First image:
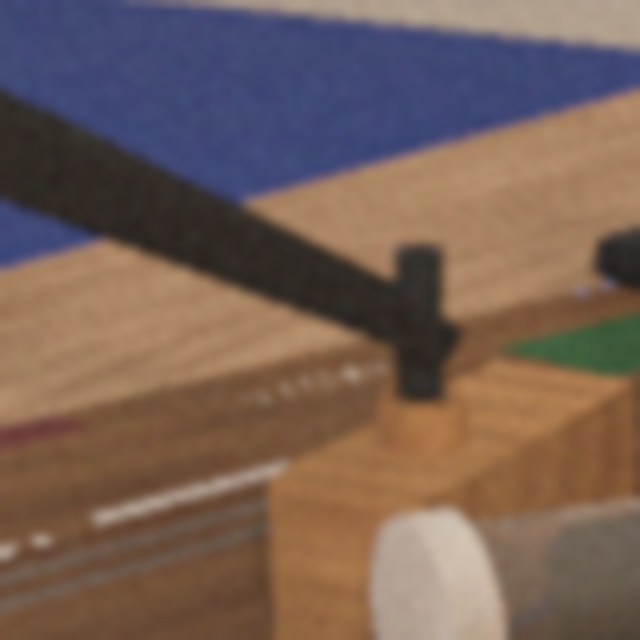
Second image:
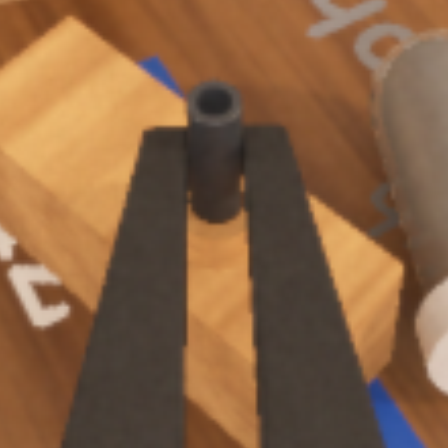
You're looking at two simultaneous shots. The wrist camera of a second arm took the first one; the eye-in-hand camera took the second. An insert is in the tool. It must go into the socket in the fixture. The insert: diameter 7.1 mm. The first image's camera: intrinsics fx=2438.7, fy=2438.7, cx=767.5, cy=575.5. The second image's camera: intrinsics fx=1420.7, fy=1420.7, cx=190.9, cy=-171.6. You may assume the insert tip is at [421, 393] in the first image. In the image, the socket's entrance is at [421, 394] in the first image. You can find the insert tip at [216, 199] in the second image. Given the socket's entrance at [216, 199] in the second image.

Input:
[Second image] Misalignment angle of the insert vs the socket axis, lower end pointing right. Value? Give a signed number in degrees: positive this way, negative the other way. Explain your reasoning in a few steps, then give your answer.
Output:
Lower end at [216, 199]
20 mm back along its center line: [214, 105]
If it were straight, that would be at [214, 106]
The difference has a component of 0.1 px left
At about 8.05 px/mm, that's 0.1 / 8.05 = 0.0 mm
Its top leans asin(0.0 / 20) = 0° that way
Answer: 0
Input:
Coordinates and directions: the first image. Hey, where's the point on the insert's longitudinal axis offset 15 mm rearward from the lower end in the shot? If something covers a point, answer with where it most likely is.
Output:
[419, 289]
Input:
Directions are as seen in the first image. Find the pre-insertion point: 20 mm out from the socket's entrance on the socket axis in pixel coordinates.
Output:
[419, 254]
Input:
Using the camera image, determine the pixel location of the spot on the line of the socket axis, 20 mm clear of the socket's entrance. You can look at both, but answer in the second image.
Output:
[214, 106]
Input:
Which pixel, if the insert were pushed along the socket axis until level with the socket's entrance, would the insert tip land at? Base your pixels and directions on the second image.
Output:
[216, 200]
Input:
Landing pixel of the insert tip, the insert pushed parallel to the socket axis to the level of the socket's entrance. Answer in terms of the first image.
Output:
[421, 394]
